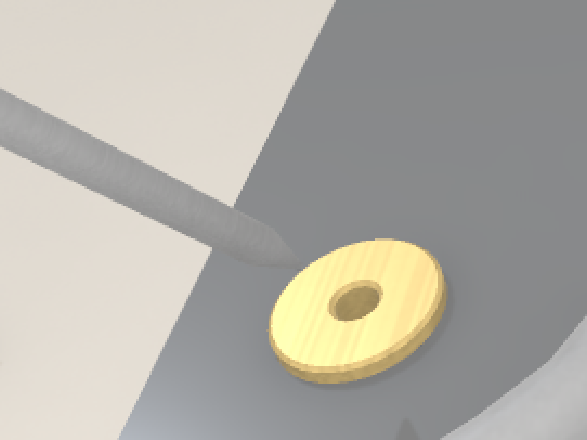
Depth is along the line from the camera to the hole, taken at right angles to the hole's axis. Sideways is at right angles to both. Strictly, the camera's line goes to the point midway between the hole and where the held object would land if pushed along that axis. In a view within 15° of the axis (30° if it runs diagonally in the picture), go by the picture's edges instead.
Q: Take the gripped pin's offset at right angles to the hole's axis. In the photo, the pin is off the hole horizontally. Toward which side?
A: The left side

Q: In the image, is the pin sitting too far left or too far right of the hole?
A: Left

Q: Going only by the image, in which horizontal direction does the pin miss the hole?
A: Leftward

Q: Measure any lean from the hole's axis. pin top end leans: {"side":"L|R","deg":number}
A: {"side":"L","deg":26}

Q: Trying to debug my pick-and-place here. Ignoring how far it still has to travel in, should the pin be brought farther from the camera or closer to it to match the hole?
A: Farther

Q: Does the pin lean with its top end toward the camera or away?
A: toward
